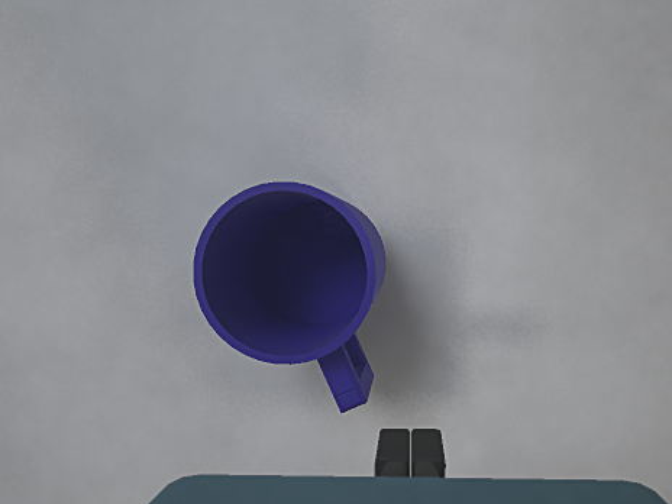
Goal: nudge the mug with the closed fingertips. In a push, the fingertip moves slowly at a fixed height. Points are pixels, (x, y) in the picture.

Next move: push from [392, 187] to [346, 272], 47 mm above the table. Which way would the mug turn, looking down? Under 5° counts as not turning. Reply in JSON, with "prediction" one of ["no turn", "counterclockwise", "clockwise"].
{"prediction": "clockwise"}
